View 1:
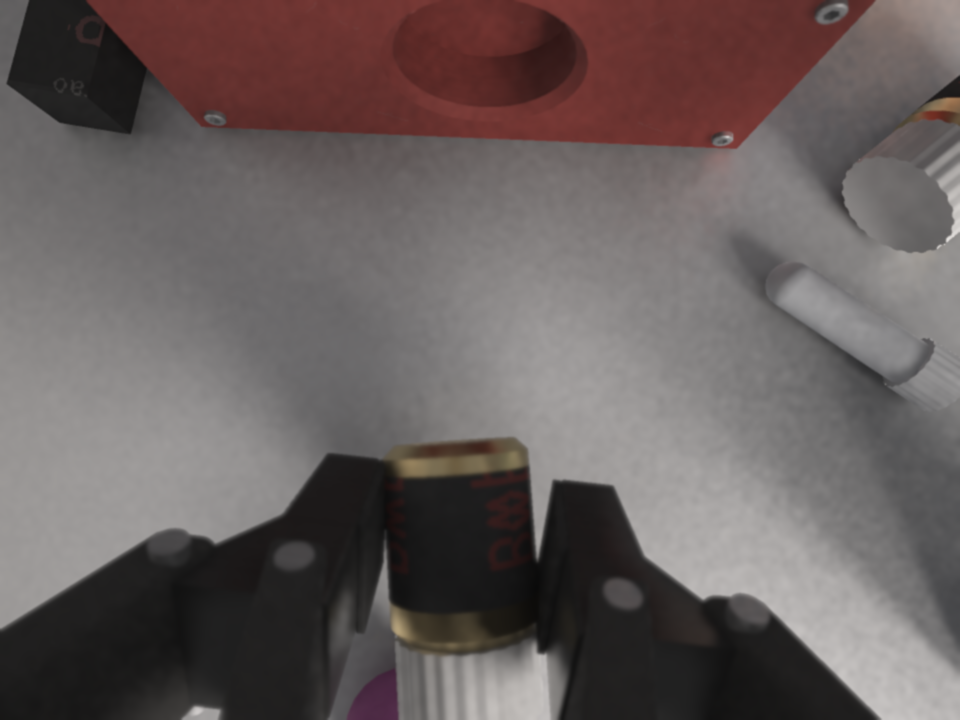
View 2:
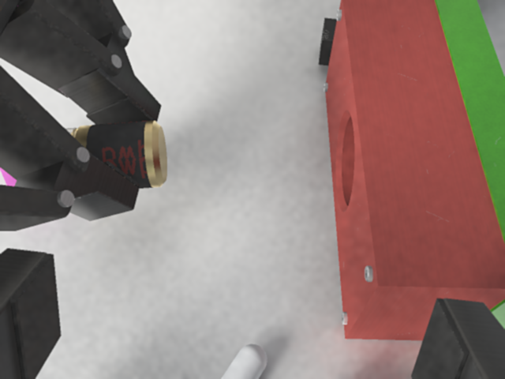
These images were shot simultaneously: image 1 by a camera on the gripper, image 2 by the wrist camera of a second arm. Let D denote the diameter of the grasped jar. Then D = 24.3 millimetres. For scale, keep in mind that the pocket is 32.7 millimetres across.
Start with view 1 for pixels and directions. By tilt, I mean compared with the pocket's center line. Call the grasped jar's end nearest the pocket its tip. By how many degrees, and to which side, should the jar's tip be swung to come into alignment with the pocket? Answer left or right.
6.2 degrees, right
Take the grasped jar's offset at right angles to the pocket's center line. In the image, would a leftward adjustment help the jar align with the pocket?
No
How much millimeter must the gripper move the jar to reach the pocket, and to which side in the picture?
2.4 mm to the right
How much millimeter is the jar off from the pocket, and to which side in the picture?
2.4 mm to the left
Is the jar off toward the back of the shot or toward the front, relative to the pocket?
Toward the back
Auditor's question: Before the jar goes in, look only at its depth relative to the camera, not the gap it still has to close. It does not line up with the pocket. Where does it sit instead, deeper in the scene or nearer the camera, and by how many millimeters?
Deeper in the scene, 0.8 mm
